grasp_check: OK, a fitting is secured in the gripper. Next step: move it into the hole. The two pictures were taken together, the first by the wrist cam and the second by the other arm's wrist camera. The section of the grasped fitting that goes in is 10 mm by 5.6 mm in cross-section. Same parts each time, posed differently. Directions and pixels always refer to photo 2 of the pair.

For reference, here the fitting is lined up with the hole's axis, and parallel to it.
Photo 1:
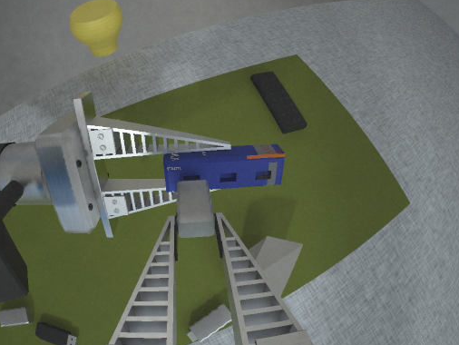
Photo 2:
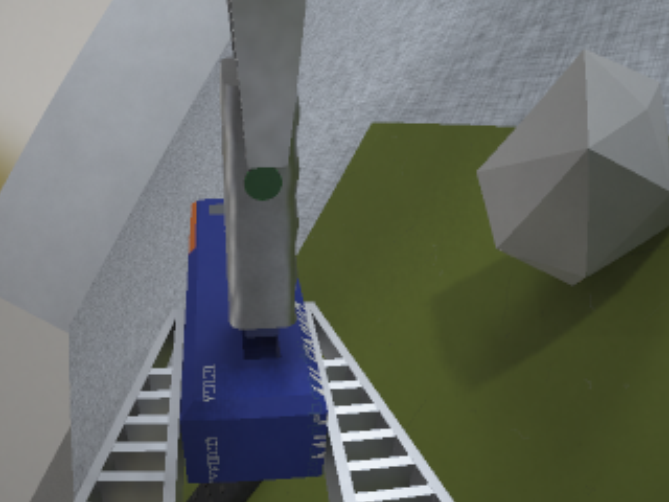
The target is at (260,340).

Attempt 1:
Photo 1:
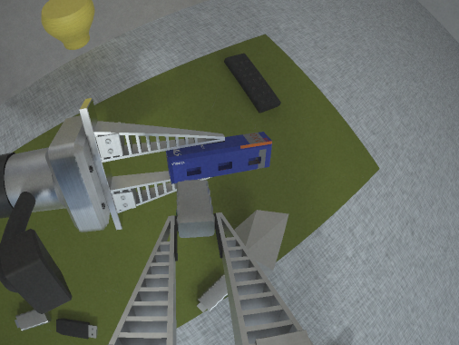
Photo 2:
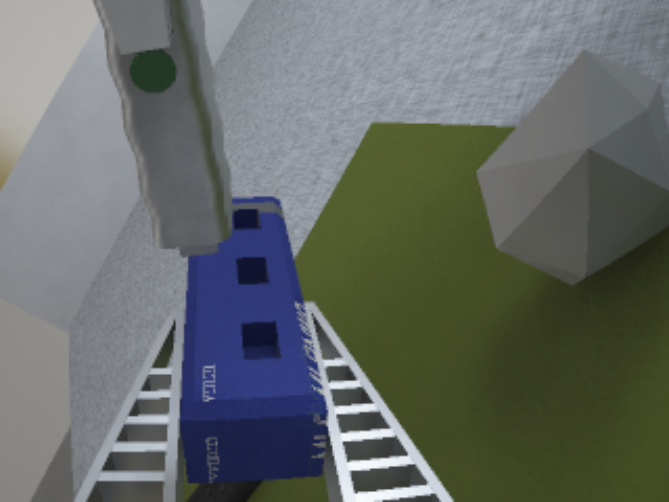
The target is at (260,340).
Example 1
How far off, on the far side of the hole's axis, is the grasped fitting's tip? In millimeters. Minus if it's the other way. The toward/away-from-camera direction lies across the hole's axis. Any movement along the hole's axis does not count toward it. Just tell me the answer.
-6
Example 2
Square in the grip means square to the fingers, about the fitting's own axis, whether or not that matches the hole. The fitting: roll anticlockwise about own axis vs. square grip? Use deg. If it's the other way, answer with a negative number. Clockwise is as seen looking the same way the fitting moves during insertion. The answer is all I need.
0
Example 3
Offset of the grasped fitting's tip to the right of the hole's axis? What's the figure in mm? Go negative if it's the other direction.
-9
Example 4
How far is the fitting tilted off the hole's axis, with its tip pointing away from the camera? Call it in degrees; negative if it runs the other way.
9

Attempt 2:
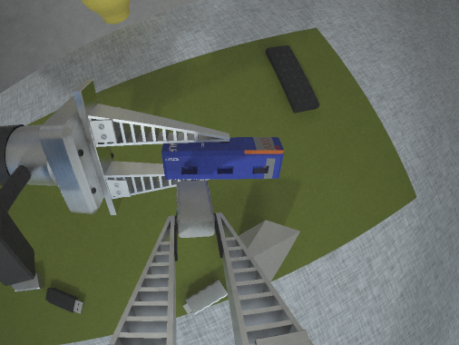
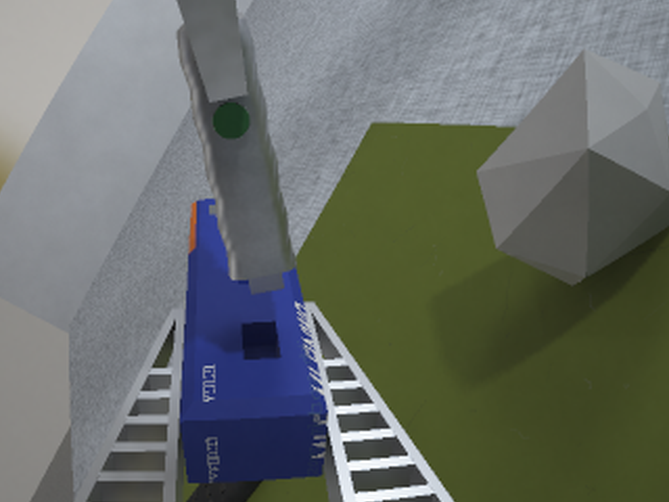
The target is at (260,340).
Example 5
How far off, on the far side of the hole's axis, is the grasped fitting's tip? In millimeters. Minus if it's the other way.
2
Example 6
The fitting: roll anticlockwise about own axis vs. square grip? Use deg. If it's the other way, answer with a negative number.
0
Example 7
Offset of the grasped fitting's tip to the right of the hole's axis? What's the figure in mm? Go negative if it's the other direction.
1
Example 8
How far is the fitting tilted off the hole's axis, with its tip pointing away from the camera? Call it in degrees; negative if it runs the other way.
-5

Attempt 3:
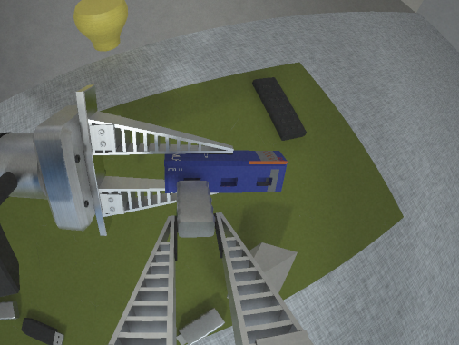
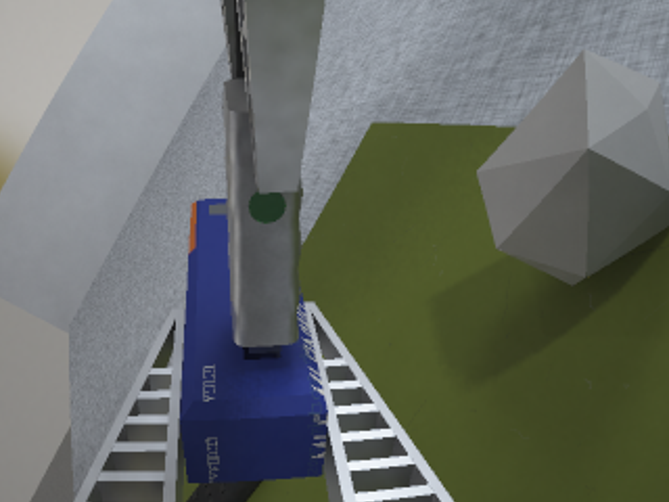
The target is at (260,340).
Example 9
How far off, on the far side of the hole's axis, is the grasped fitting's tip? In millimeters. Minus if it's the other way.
0
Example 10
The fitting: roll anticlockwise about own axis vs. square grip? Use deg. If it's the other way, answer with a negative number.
-3
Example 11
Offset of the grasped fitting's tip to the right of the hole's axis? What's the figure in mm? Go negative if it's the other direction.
0
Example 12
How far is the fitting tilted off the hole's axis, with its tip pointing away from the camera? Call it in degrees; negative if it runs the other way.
0
